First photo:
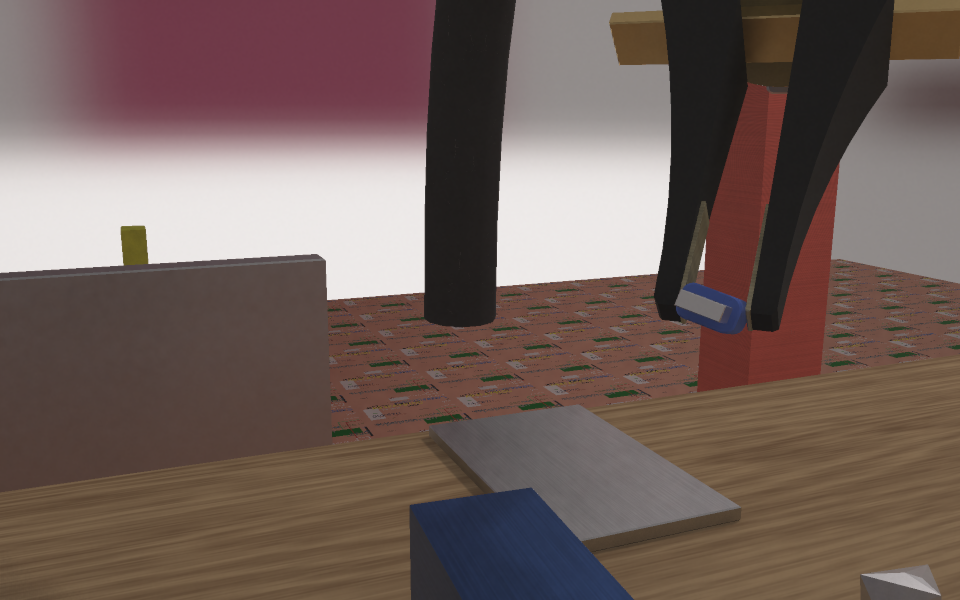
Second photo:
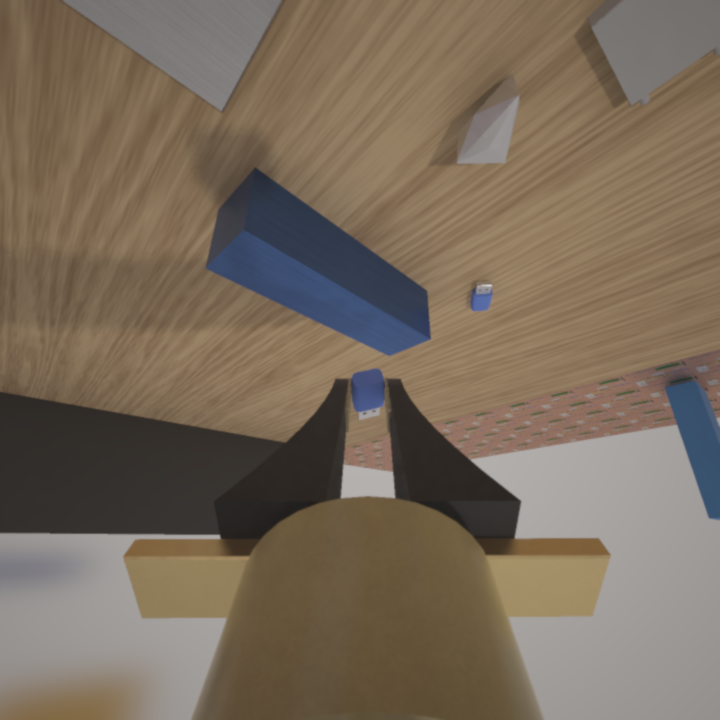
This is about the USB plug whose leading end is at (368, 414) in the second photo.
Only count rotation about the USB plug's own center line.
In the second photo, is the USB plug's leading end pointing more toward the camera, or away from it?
Away
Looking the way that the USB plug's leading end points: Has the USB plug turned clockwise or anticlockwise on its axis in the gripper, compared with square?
Anticlockwise
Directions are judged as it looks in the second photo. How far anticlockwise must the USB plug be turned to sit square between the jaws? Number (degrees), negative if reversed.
-15
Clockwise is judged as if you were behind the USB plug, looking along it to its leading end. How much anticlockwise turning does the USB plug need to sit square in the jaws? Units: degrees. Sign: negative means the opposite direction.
-15
